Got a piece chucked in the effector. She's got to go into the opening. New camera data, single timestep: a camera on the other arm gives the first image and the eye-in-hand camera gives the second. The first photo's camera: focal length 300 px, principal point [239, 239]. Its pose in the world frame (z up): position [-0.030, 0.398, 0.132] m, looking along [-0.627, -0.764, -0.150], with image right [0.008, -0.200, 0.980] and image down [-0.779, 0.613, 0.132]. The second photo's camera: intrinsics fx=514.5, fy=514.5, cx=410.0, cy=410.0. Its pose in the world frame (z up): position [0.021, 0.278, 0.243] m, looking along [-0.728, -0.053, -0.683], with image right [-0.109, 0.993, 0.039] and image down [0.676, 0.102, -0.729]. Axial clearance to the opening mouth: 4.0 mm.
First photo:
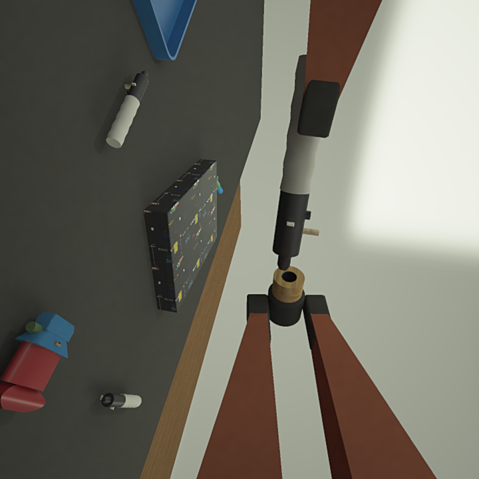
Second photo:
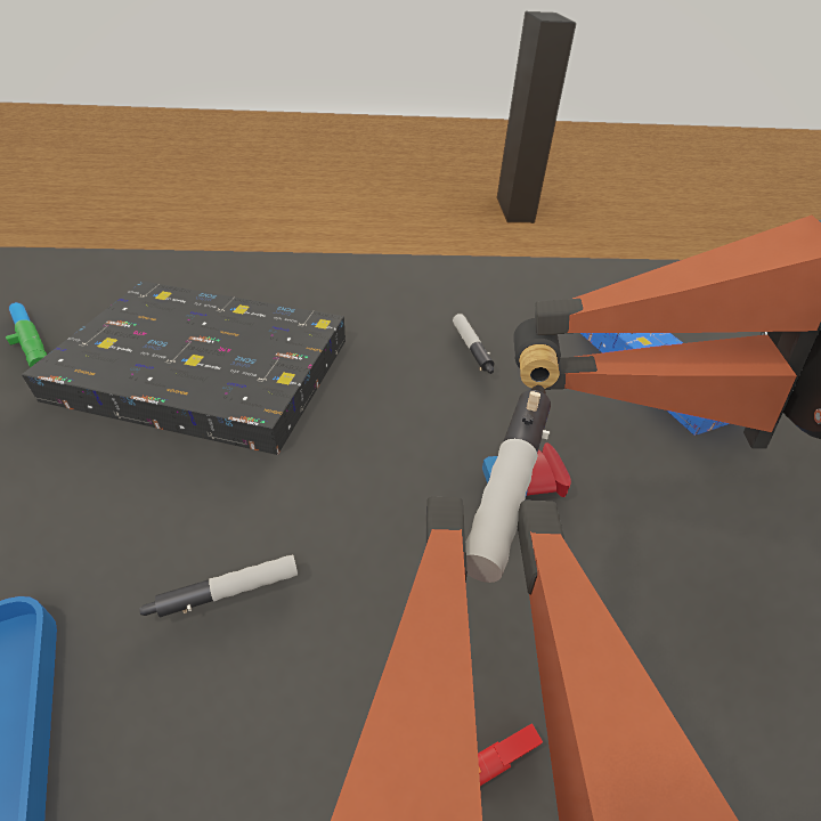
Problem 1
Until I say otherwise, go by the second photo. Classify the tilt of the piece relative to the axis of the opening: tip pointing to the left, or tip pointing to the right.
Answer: Right

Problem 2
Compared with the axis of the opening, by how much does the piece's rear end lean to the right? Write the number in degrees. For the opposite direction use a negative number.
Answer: -14

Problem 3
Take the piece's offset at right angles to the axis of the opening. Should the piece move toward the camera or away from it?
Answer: toward

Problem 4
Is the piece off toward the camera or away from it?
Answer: away

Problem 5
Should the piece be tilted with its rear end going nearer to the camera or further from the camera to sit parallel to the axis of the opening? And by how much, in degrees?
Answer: Further, 5 deg

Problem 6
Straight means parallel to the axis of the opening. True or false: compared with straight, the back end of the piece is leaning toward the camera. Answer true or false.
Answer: true
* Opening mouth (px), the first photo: [289, 276]
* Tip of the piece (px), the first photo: [282, 268]
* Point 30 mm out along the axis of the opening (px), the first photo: [299, 214]
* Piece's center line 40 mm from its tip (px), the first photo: [298, 166]
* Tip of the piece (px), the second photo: [539, 389]
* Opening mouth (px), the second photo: [539, 374]
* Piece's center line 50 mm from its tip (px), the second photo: [503, 499]
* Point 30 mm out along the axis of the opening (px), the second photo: [547, 438]
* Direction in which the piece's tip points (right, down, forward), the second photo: [0.36, -0.61, 0.70]
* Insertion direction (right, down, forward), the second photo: [0.11, -0.68, 0.73]
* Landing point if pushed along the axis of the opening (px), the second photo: [538, 381]
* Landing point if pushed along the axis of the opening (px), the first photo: [281, 275]

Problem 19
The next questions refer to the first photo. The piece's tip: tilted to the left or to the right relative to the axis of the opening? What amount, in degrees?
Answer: Left, 1 deg
